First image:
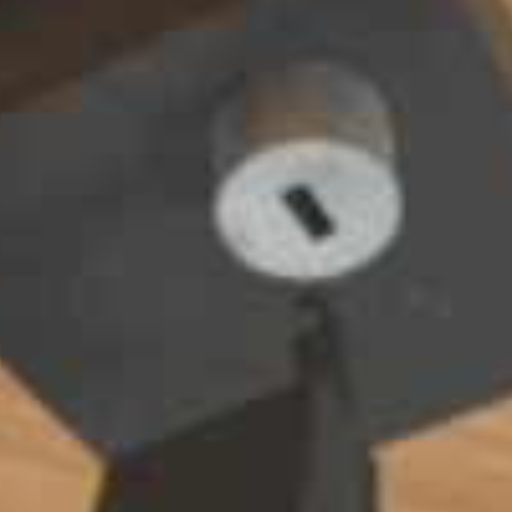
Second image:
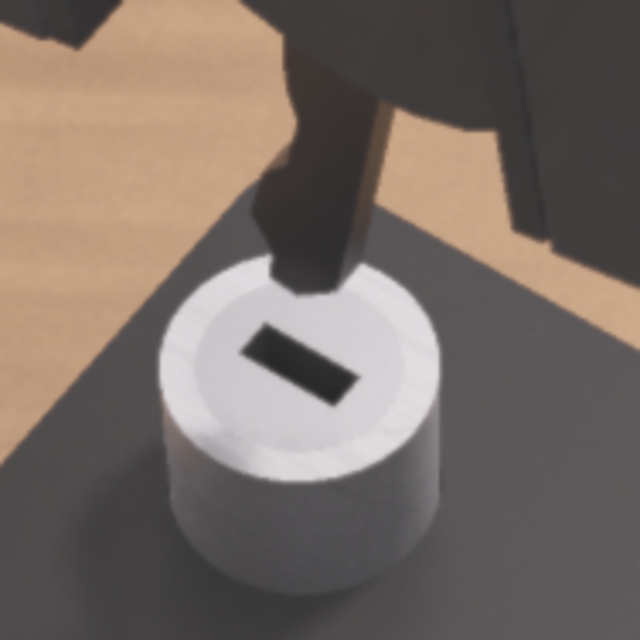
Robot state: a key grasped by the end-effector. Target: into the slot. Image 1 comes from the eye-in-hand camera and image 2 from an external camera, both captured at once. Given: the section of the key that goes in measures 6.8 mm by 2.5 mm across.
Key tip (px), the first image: [310, 297]
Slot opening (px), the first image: [308, 212]
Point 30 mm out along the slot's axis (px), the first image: [328, 464]
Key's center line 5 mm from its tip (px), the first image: [317, 343]
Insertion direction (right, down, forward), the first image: [-0.10, -0.73, 0.67]
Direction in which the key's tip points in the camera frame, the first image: [-0.17, -0.82, 0.55]
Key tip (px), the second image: [295, 273]
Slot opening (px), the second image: [299, 365]
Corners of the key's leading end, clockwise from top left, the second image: [293, 250], [321, 269], [298, 297], [269, 278]
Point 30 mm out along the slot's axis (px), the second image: [285, 47]
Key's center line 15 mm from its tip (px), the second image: [324, 135]
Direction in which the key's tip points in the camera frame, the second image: [-0.13, 0.36, 0.92]
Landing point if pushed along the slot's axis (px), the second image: [300, 377]
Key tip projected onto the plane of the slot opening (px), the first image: [304, 219]
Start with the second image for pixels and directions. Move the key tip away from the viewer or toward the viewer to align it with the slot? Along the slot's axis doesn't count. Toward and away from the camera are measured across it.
Away
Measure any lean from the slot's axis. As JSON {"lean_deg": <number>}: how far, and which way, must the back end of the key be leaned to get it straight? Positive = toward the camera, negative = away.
{"lean_deg": -6.0}
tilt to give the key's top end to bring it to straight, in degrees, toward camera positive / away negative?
-6.0°
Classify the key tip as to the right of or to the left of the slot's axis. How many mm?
0.0 mm
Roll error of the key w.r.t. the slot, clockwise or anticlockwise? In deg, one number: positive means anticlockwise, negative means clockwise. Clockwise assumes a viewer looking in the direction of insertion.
+1.0
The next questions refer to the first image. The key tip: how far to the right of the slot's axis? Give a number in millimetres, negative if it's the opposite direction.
-0.4
